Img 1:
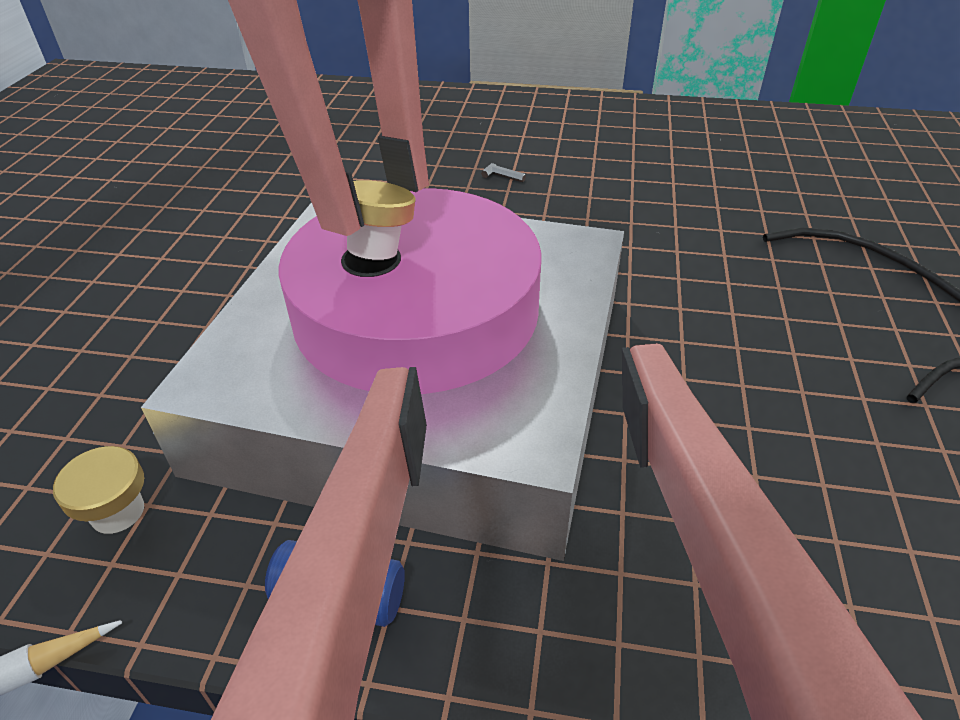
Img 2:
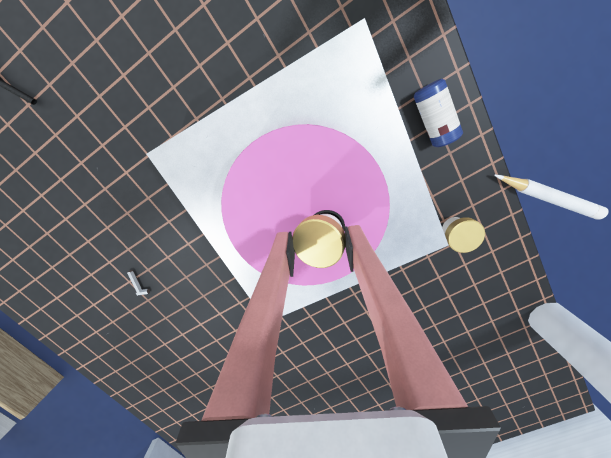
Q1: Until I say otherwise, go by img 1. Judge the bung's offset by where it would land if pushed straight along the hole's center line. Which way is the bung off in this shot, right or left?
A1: It's off to the right.
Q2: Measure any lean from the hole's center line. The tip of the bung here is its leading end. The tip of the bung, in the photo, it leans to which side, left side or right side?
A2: left
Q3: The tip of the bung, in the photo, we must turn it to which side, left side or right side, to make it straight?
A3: right
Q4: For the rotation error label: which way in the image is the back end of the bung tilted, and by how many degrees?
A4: Right, 11.8°
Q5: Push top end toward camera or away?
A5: toward
